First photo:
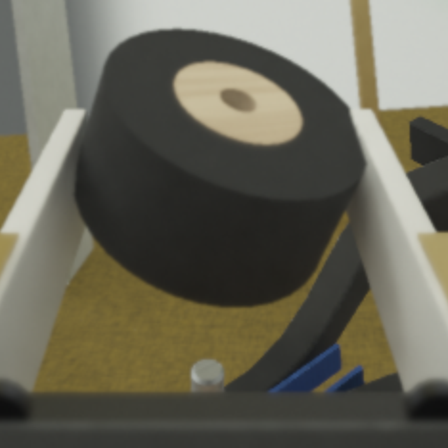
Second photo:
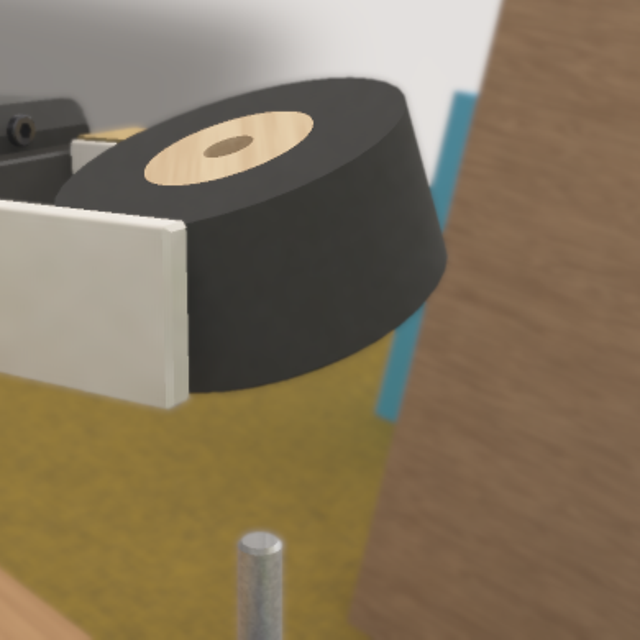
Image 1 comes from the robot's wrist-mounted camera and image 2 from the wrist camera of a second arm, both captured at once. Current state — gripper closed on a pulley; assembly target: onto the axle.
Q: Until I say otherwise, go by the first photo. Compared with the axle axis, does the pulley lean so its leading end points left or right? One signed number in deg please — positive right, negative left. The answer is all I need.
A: -17
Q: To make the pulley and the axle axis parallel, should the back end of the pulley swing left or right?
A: left
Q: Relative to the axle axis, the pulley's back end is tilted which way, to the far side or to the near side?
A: near side
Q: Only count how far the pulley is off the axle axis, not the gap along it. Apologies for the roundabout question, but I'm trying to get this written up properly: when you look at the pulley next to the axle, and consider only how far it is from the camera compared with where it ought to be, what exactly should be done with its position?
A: Move it closer to the camera
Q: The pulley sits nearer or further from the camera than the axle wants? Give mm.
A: Further, 1.8 mm.
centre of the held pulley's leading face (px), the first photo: (199, 200)
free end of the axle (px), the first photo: (207, 369)
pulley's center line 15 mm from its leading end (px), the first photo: (228, 126)
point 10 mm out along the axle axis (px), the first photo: (207, 319)
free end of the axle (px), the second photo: (259, 540)
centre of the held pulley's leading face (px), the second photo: (277, 297)
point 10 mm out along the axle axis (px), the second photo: (259, 463)
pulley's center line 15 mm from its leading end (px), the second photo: (240, 185)
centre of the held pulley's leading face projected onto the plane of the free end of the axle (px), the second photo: (277, 540)
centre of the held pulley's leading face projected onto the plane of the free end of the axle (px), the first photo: (201, 361)
